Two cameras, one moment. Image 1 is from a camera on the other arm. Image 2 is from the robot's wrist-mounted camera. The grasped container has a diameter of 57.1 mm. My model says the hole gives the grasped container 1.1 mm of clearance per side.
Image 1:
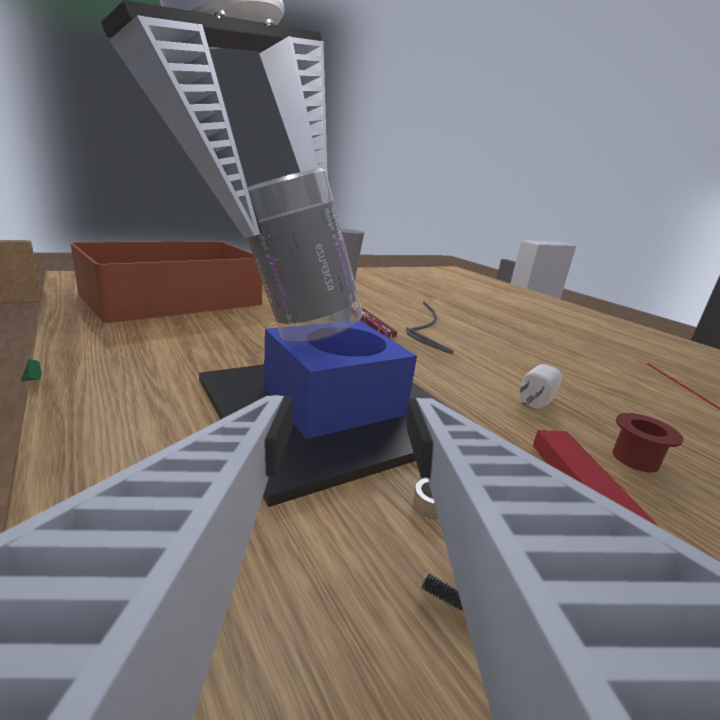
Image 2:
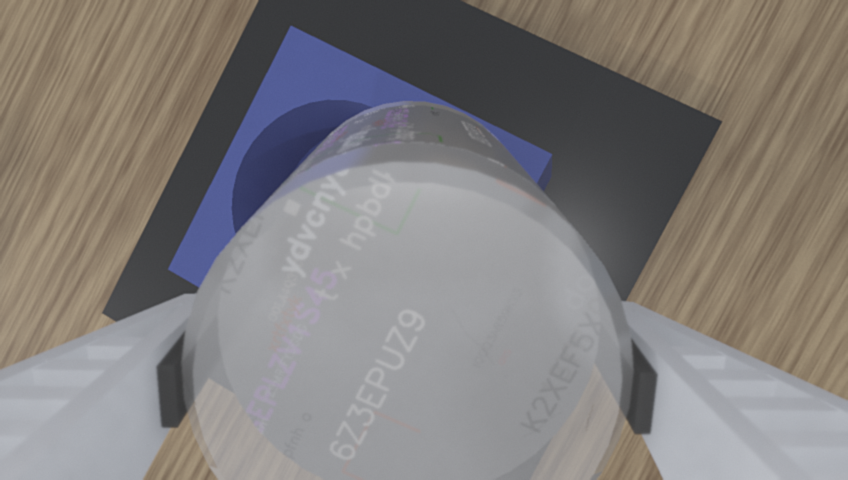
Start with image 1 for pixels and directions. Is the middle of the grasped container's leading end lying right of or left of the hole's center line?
left
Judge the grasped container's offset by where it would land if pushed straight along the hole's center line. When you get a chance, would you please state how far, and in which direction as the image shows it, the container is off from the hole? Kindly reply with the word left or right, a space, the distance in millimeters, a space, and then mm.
left 18 mm
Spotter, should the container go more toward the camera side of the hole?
No
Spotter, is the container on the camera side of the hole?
Yes
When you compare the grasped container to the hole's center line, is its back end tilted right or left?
left
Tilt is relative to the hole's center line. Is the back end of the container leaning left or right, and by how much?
Left, 20°
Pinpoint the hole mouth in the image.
(347, 340)
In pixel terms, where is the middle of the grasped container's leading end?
(322, 326)
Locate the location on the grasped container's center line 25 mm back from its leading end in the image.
(312, 291)
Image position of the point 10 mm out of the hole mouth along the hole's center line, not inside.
(348, 328)
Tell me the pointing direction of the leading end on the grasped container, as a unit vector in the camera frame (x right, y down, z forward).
[0.25, 0.89, 0.38]
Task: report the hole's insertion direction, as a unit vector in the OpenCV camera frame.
[-0.11, 0.91, 0.39]
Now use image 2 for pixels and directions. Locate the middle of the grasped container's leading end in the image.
(412, 214)
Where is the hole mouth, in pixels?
(330, 203)
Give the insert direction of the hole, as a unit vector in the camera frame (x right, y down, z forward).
[0.17, 0.04, 0.98]
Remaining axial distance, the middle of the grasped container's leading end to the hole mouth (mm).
16 mm
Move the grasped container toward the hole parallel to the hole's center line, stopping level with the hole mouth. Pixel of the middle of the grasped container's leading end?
(423, 219)
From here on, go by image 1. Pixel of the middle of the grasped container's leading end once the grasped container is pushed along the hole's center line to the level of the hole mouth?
(321, 348)
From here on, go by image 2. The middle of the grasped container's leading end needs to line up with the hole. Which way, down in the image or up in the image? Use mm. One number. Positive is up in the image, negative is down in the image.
5
